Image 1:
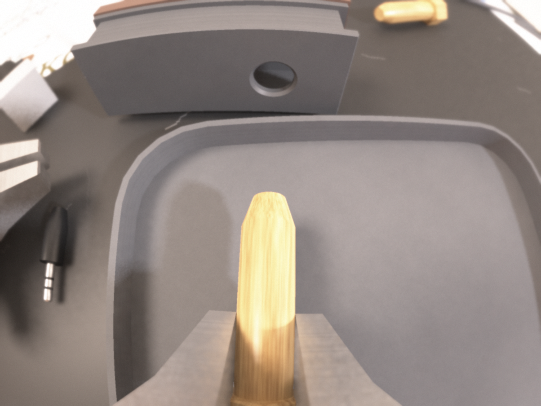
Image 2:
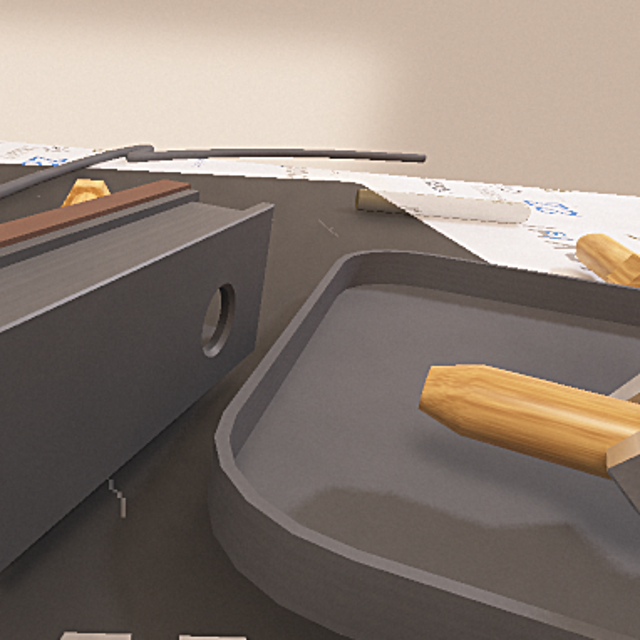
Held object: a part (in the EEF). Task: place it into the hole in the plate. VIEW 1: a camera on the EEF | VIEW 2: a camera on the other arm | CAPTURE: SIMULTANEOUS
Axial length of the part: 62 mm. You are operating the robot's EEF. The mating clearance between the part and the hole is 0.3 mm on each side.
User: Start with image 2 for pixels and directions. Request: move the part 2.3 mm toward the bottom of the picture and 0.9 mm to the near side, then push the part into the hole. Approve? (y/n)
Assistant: No. That move goes the wrong way. Shift the part 2.3 mm toward the top of the picture and 0.9 mm to the near side. Then slide it straight in.
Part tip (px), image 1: (269, 199)
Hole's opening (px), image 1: (273, 79)
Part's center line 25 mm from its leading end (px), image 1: (266, 294)
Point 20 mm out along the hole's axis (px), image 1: (272, 123)
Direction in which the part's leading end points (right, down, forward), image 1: [0.03, -0.91, 0.41]
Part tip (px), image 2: (425, 387)
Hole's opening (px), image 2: (219, 320)
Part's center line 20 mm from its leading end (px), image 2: (540, 419)
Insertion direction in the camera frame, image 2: [-0.87, -0.27, 0.42]
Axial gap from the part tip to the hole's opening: 44.0 mm
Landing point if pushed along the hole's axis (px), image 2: (218, 331)
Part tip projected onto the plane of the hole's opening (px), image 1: (273, 85)
